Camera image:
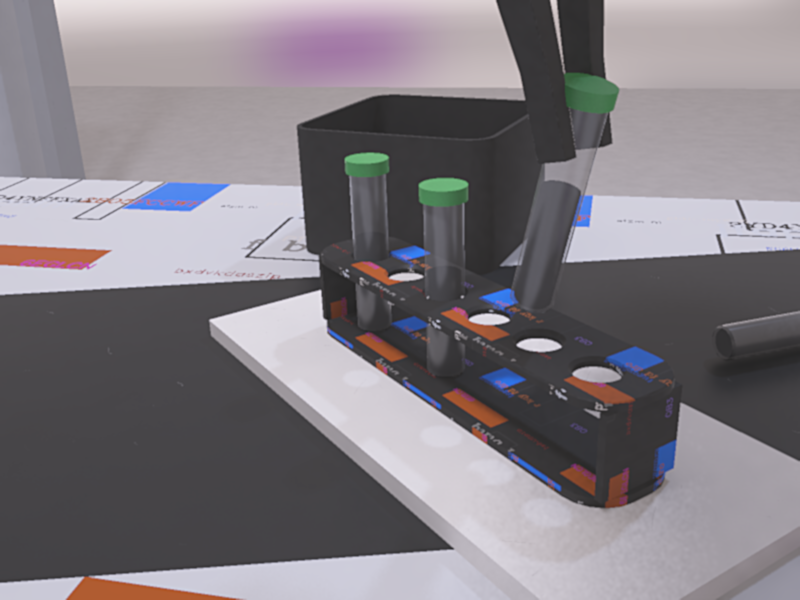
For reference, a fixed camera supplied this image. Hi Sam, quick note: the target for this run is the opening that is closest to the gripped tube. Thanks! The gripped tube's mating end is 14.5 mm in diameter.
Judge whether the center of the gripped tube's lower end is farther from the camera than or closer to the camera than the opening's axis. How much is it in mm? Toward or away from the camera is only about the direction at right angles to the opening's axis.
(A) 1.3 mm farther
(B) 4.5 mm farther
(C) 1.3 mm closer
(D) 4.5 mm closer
B

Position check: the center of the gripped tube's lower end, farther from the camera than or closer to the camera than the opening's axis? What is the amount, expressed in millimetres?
Farther, 4.5 mm

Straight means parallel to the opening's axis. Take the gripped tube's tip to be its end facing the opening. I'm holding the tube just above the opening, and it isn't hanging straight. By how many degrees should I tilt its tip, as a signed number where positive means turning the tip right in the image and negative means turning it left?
11°

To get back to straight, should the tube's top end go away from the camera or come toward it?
Away

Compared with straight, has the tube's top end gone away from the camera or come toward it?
Toward

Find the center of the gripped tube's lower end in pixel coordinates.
(531, 302)

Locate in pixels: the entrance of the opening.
(539, 339)

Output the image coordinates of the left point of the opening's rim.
(516, 338)

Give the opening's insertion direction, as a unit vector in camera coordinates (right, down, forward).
[0.03, 0.92, 0.39]

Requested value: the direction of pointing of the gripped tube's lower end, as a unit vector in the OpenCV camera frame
[-0.14, 0.84, 0.53]

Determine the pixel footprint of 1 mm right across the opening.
3.1

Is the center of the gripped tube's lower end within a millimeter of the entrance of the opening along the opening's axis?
No

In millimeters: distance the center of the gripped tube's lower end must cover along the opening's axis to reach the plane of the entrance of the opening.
11.4 mm

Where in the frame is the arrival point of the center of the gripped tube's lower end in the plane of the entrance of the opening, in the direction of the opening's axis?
(530, 333)
